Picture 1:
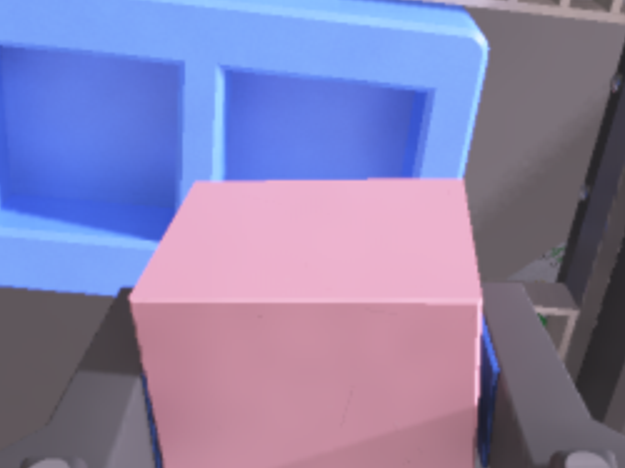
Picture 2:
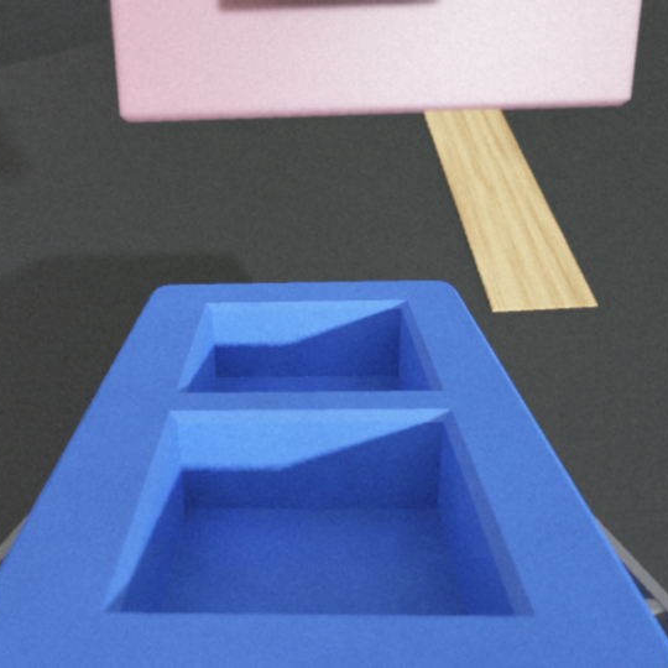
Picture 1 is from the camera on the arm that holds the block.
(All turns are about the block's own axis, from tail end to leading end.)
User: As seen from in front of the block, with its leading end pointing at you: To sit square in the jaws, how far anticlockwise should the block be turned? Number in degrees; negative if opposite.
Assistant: 2.7

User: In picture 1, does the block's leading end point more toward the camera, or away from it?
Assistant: Away

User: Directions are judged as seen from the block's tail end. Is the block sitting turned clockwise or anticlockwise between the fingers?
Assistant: Anticlockwise
